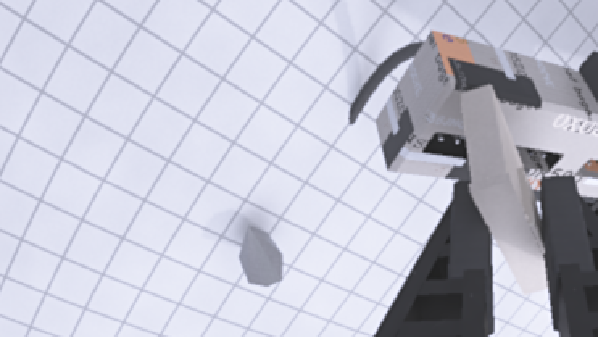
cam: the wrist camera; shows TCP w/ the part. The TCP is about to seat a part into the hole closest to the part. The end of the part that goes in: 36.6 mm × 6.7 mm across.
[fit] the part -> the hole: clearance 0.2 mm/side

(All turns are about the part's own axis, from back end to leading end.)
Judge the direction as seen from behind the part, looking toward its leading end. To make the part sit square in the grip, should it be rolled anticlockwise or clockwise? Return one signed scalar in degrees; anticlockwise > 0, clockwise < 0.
-14
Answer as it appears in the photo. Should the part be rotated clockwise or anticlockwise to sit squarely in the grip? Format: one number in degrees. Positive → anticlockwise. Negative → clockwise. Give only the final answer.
-14
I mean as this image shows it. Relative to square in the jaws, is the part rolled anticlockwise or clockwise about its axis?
Anticlockwise
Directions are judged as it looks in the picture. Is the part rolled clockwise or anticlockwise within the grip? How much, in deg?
Anticlockwise, 14 deg
